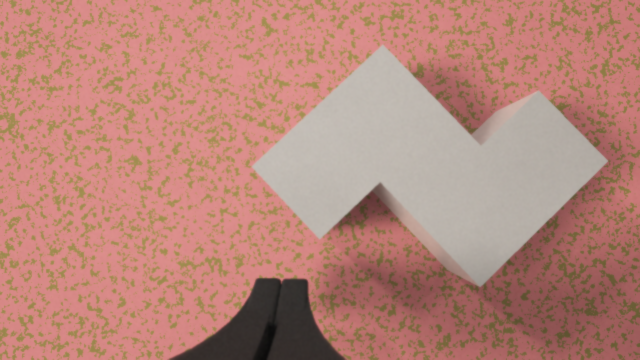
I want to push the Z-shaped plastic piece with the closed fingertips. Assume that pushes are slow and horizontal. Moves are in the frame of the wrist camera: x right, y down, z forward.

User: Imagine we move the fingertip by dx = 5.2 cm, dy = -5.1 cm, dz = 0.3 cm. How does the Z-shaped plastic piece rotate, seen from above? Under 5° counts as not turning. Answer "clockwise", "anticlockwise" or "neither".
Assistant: neither
